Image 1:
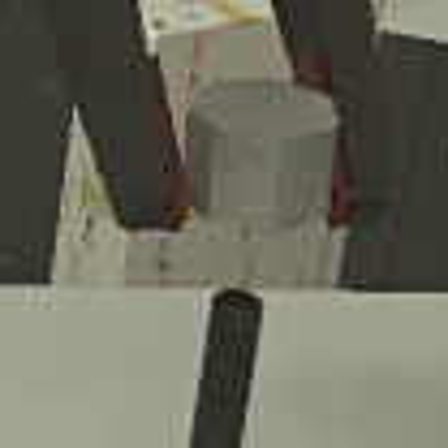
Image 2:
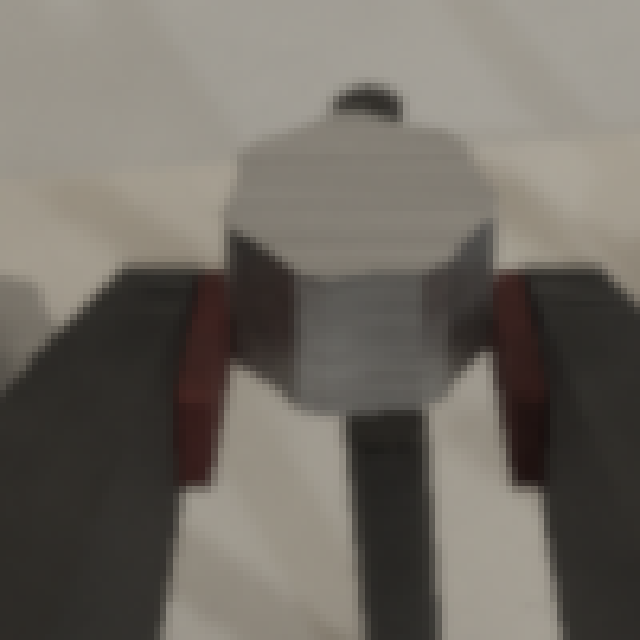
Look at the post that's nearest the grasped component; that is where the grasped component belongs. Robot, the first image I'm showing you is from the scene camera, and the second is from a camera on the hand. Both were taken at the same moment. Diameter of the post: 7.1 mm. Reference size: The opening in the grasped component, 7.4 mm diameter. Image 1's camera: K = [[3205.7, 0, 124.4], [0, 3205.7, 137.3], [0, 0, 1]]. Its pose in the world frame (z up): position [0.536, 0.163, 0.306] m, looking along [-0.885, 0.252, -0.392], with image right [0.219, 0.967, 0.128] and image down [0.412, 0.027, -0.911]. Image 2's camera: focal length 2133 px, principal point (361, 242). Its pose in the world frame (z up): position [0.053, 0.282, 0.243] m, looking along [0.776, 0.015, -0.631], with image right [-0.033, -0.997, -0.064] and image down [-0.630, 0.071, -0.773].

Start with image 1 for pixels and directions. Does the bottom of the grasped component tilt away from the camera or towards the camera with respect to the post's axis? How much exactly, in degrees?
away, 1 degree

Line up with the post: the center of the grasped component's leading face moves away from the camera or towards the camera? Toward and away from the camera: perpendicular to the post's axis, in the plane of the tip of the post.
towards

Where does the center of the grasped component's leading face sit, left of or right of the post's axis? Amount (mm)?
0 mm

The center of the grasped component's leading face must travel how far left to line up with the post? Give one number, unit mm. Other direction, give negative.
0

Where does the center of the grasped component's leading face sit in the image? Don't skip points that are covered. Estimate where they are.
(255, 201)

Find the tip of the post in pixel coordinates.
(238, 298)

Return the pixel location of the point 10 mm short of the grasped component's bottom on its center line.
(262, 131)

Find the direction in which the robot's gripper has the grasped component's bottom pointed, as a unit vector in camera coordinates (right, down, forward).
[-0.07, 0.91, 0.41]

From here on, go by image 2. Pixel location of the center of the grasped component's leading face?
(359, 331)

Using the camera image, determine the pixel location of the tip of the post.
(385, 419)

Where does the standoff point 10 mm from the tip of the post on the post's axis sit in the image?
(377, 325)

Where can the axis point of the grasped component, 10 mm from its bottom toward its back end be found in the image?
(359, 227)

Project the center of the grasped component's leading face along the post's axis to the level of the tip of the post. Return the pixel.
(369, 450)

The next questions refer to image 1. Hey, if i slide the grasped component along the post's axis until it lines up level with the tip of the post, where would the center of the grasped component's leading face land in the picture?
(242, 287)

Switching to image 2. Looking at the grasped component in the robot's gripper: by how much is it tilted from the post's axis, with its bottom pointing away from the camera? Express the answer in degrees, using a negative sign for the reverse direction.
0
